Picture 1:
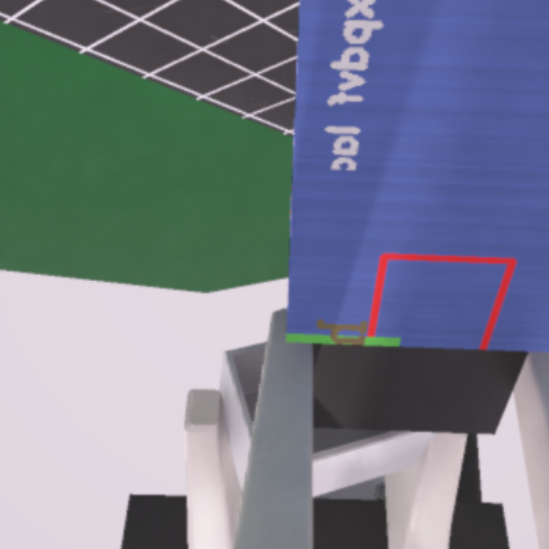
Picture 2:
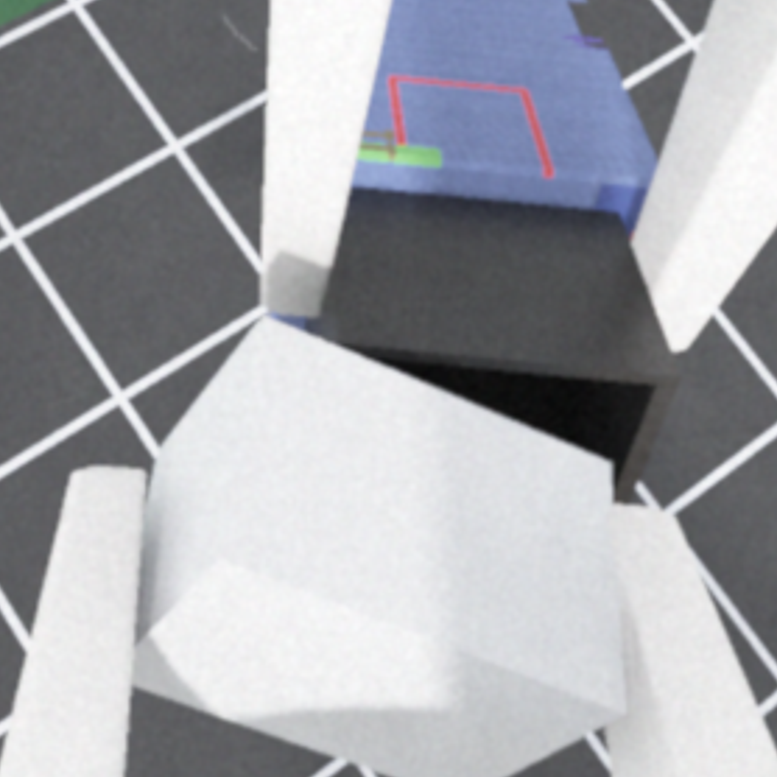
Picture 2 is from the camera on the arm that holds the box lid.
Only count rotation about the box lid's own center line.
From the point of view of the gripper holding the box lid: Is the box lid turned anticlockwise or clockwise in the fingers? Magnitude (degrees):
clockwise, 19°
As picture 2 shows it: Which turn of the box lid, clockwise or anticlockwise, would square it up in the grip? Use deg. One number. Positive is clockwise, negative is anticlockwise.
-19
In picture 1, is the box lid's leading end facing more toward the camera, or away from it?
toward
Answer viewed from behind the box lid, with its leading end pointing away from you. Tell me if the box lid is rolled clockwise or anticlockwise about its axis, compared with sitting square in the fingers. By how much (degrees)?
clockwise, 19°
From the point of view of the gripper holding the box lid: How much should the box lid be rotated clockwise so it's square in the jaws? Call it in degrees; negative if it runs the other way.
-19
